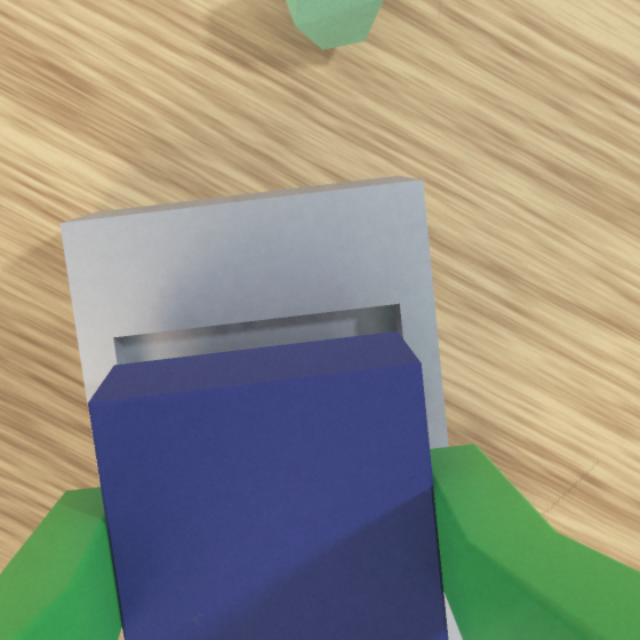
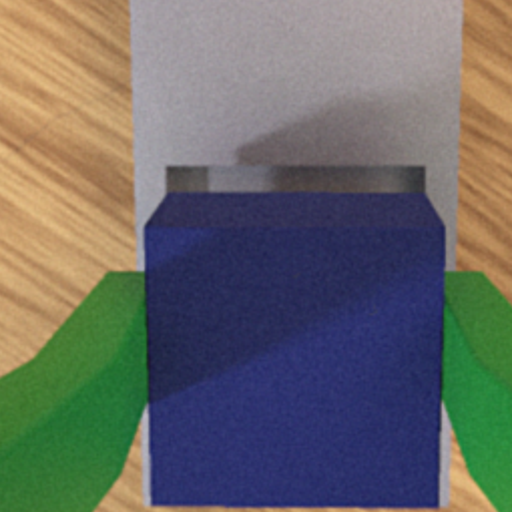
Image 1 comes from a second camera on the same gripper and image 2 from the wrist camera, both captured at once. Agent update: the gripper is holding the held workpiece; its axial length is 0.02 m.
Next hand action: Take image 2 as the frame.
It's lined up and straight, so guide it straight in.
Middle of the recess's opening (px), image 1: (273, 458)
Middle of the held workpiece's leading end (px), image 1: (272, 482)
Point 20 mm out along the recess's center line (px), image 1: (273, 507)
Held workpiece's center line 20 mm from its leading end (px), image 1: (274, 541)
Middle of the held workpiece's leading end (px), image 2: (296, 314)
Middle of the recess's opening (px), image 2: (295, 290)
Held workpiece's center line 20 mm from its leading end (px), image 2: (294, 370)
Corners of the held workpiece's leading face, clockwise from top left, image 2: (168, 191), (424, 191), (419, 433), (173, 432)
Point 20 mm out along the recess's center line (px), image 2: (295, 338)
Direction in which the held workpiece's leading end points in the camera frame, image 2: [0.01, -0.14, 0.99]
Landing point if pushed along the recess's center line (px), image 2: (296, 290)
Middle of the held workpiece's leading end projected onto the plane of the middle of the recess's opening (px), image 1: (272, 458)
